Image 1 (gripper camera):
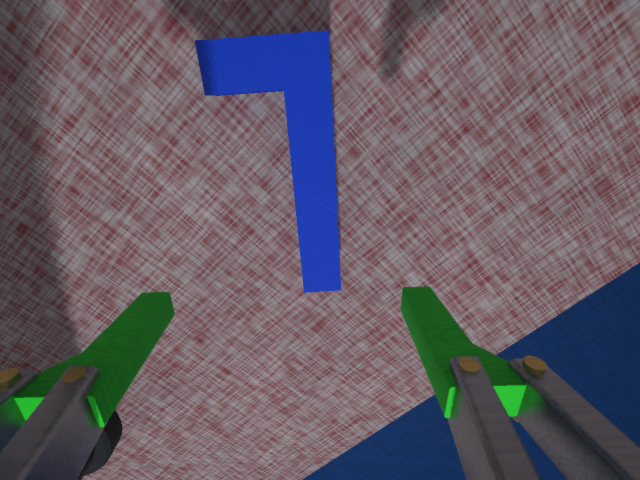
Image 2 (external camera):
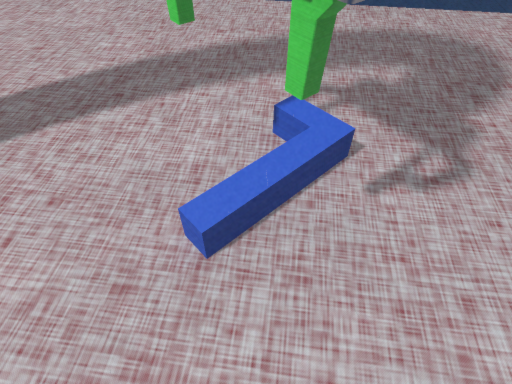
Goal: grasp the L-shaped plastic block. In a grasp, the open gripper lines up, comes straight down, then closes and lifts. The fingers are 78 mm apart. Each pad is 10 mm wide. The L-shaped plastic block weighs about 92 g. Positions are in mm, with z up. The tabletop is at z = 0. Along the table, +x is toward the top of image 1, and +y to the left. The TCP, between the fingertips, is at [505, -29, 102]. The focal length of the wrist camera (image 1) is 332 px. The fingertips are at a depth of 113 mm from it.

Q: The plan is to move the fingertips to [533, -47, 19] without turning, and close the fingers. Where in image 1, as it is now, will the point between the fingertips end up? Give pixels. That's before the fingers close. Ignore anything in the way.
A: [329, 169]

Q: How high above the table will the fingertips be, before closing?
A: 19 mm

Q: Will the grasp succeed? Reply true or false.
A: true

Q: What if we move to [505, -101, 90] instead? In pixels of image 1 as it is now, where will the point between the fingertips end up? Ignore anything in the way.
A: [479, 281]

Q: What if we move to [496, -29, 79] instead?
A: [292, 287]
